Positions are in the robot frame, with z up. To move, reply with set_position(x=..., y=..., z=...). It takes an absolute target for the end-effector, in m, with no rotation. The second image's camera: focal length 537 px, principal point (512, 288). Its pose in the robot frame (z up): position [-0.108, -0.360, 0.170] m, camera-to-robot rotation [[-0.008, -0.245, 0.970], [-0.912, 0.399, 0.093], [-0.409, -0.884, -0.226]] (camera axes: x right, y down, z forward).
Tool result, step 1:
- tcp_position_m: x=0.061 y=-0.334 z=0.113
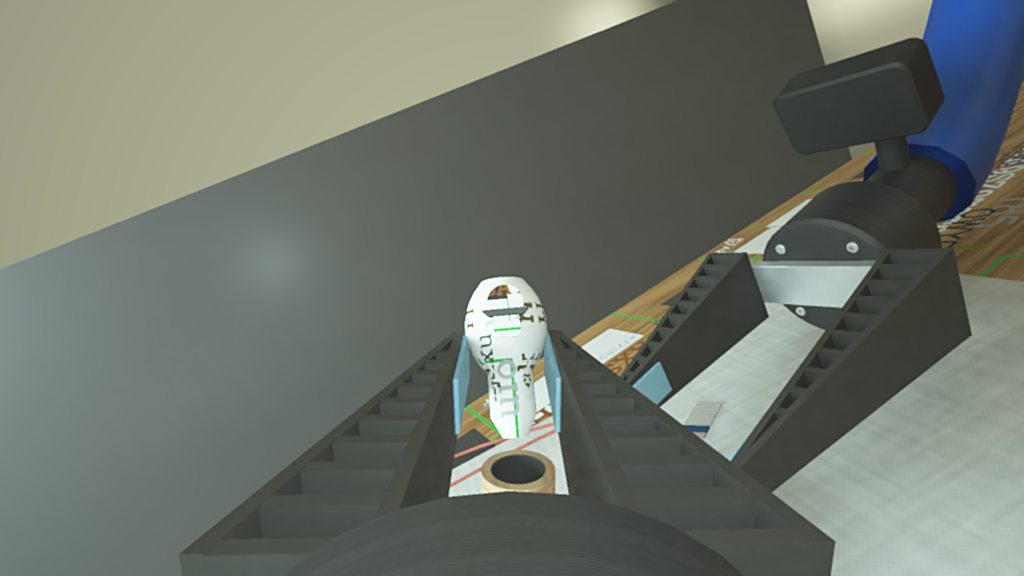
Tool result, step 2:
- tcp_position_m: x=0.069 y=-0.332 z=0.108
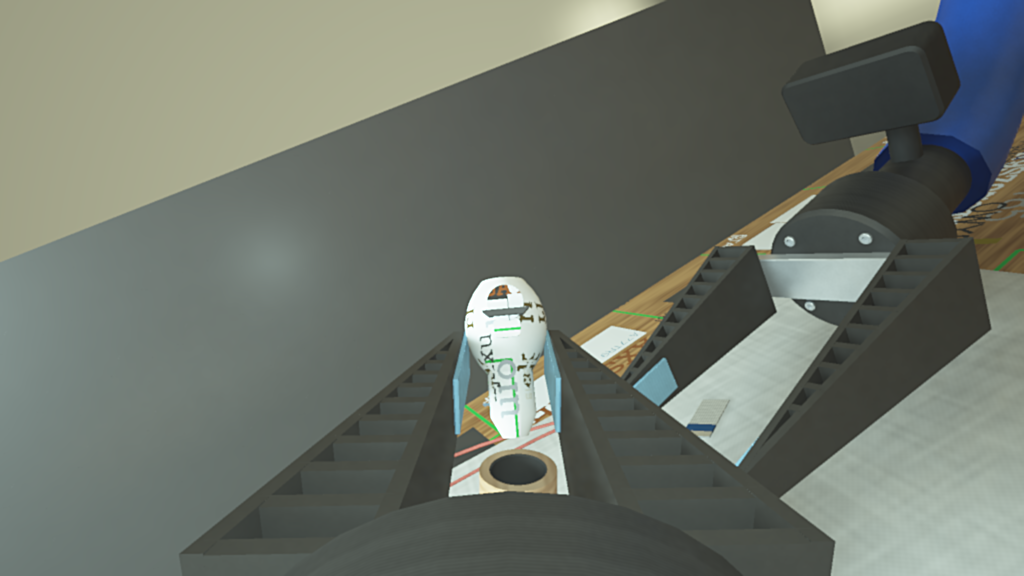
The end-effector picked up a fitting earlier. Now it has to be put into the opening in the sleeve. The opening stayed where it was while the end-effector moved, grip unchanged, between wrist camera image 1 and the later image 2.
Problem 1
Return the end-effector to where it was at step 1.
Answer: set_position(x=0.061, y=-0.334, z=0.113)

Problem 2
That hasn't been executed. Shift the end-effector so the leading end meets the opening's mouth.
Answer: set_position(x=0.061, y=-0.330, z=0.101)
